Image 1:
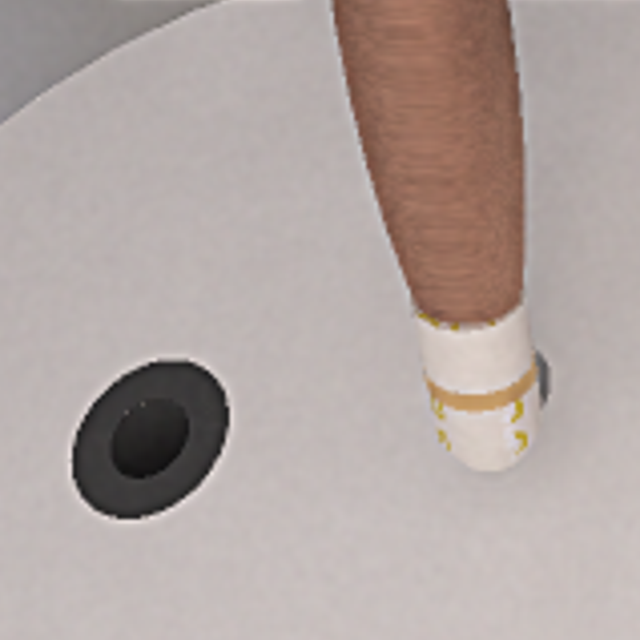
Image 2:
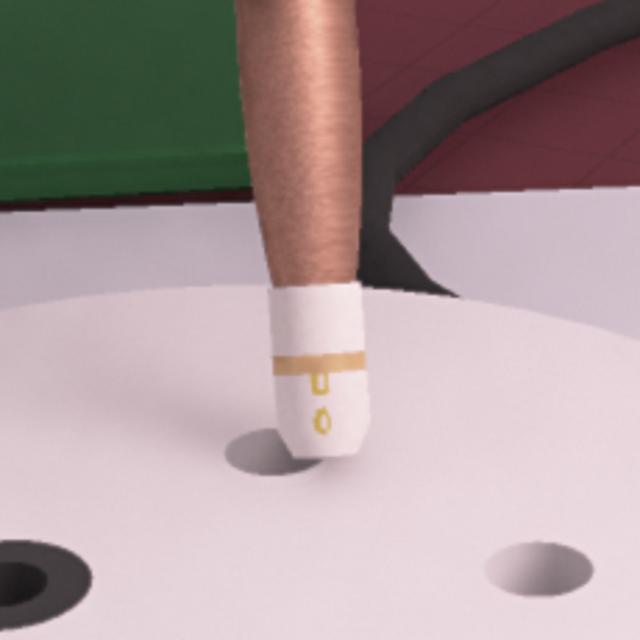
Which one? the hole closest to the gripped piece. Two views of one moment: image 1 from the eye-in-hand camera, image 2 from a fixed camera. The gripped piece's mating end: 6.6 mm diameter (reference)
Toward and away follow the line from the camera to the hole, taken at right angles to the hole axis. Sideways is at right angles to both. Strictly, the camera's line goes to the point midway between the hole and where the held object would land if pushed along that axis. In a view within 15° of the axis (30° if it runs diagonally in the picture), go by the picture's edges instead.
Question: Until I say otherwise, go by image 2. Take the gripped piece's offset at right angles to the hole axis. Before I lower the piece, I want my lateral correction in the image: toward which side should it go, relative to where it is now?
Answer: The left.
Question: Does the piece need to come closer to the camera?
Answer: No.
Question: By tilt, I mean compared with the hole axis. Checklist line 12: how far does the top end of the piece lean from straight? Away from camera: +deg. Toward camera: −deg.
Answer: 25°
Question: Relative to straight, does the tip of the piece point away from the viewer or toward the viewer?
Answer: toward
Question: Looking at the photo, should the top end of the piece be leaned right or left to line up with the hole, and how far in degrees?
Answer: Right, 2°
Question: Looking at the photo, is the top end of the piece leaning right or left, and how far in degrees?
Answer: Left, 2°
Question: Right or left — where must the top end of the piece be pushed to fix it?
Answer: It must be pushed to the right.
